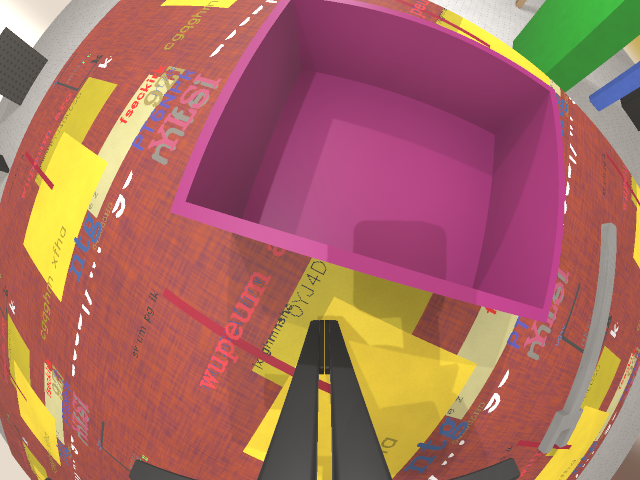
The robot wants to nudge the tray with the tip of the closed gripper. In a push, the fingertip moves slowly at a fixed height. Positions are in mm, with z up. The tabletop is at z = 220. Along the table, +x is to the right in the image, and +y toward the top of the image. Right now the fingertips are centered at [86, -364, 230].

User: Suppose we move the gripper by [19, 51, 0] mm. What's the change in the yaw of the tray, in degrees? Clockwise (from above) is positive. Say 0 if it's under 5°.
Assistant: 0
